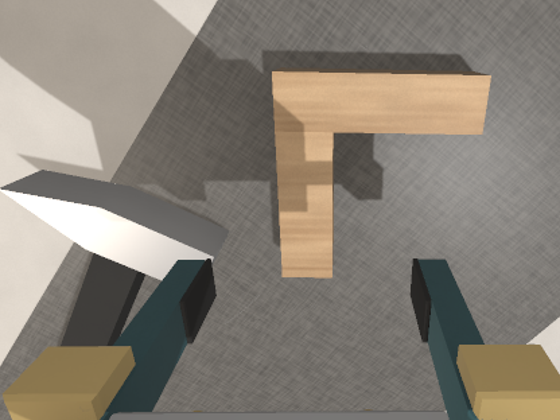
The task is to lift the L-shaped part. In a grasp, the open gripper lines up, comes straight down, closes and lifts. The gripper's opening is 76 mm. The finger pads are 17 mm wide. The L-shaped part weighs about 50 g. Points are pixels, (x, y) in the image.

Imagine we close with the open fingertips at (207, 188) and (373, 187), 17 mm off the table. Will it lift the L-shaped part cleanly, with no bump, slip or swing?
Yes.
